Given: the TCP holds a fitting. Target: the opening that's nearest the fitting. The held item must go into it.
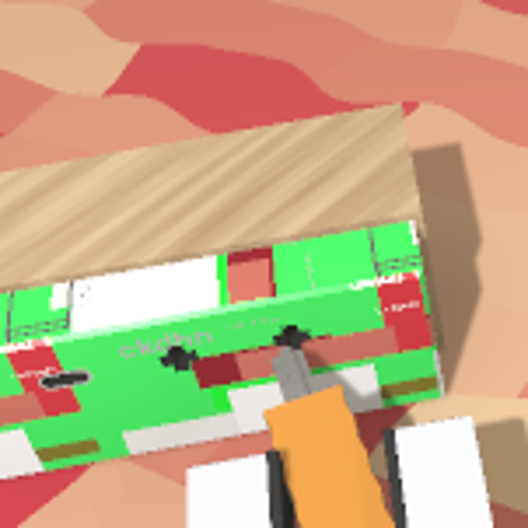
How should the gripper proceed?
Tilt the fitting's tail end 11° left, pivoting on its tip. Move the fitting 1.2 mm right. Then slide it straight in.

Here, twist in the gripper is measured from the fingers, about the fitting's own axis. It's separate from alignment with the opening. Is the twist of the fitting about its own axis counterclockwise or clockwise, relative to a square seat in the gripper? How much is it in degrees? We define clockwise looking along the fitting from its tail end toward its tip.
Can't tell exactly from this view: somewhere between 10° clockwise and 27° counterclockwise. A closer look or another angle would help.

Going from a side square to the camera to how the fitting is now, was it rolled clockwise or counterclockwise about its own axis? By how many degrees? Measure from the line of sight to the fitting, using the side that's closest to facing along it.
Unclear from this view: probably between 16° clockwise and 21° counterclockwise. A closer look or another angle would help.

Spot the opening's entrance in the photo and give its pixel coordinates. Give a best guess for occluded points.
(291, 338)

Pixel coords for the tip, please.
(287, 357)

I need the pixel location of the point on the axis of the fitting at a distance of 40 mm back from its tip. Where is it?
(344, 519)

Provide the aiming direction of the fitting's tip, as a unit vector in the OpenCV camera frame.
[-0.35, -0.65, 0.67]

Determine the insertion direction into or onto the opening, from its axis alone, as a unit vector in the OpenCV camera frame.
[-0.16, -0.69, 0.71]

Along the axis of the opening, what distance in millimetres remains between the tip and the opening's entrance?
5.0 mm

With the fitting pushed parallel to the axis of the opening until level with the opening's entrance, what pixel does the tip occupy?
(285, 338)
